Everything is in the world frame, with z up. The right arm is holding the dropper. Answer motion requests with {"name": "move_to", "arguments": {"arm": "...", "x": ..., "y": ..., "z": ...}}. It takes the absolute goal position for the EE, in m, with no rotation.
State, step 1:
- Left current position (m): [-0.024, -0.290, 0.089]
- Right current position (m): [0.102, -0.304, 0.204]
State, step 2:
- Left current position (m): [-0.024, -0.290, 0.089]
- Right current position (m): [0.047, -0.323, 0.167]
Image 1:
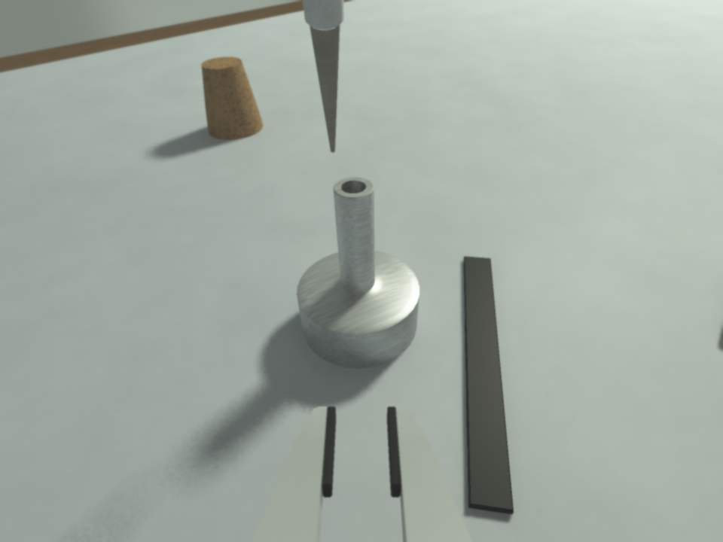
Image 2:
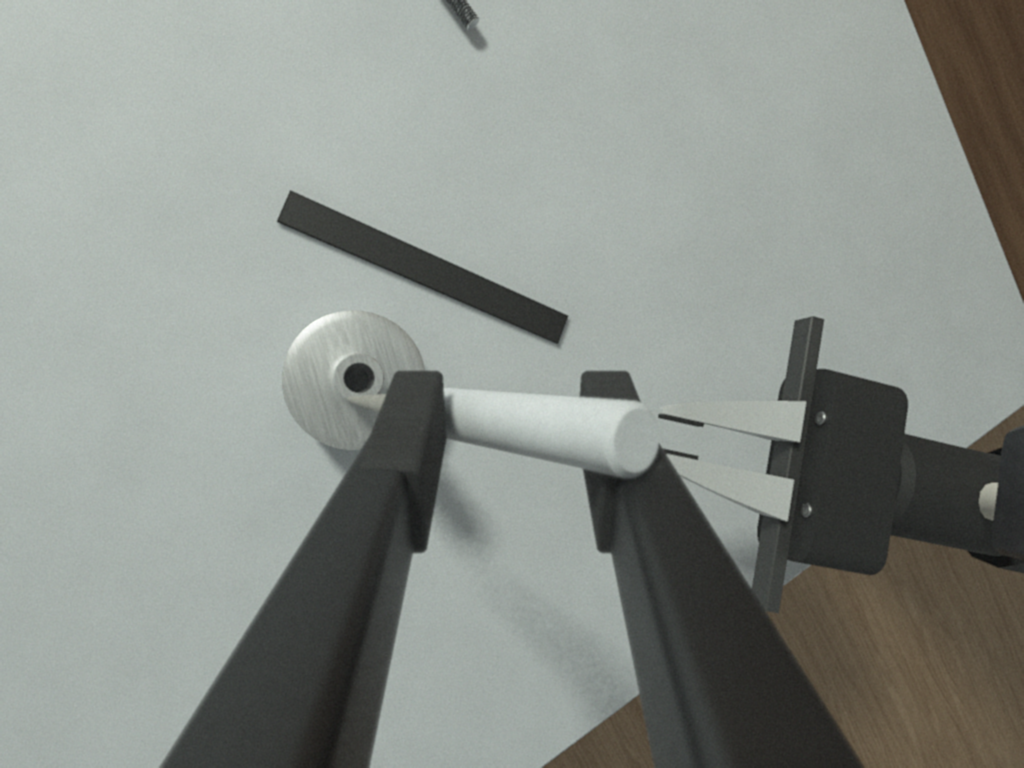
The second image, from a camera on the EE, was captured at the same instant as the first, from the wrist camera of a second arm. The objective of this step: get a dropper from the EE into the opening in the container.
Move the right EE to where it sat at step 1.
{"name": "move_to", "arguments": {"arm": "right", "x": 0.102, "y": -0.304, "z": 0.204}}
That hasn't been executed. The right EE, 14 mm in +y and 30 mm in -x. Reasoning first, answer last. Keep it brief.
Now at [0.047, -0.323, 0.167]
Move by [-0.030, 0.014, 0.000]
x: 0.047 - 0.030 = 0.017
y: -0.323 + 0.014 = -0.309
z: 0.167 + 0.000 = 0.167
Answer: {"name": "move_to", "arguments": {"arm": "right", "x": 0.017, "y": -0.309, "z": 0.167}}
